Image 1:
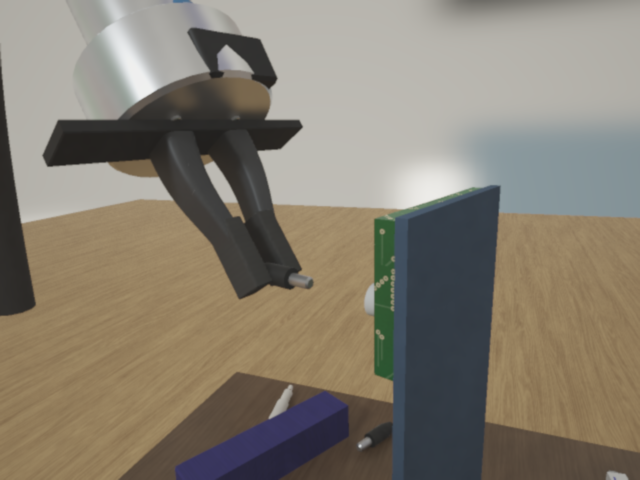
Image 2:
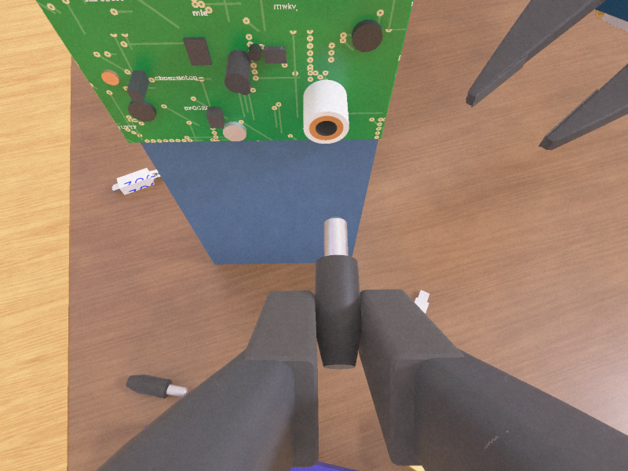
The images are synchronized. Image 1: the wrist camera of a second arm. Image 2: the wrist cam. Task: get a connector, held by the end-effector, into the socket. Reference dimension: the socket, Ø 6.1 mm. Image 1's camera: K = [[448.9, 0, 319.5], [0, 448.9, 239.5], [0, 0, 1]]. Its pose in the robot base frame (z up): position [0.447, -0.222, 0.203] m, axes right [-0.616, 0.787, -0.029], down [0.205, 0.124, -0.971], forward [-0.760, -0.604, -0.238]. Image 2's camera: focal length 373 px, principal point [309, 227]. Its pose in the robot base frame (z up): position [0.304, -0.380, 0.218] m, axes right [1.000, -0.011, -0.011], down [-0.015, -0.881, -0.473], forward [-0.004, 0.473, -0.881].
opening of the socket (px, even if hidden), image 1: [373, 299]
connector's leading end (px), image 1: [310, 283]
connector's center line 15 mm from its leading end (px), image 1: [284, 277]
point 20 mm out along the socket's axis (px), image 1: [331, 289]
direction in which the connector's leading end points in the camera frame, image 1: [0.77, 0.13, -0.62]
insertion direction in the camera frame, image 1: [0.79, 0.12, -0.60]
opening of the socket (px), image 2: [326, 128]
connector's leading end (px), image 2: [335, 220]
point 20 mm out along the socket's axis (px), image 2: [328, 188]
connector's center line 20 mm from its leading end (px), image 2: [337, 302]
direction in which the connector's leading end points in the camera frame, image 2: [0.01, -0.88, 0.47]
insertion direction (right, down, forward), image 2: [-0.01, -0.88, 0.47]
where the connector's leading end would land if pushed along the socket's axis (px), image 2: [330, 126]
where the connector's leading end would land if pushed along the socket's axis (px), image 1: [371, 298]

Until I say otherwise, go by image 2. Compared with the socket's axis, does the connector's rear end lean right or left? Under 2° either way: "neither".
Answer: neither

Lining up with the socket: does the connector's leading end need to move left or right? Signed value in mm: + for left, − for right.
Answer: 1

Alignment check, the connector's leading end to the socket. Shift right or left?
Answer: left

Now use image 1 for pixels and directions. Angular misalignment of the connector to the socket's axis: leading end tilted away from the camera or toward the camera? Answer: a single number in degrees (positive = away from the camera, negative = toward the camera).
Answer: -1
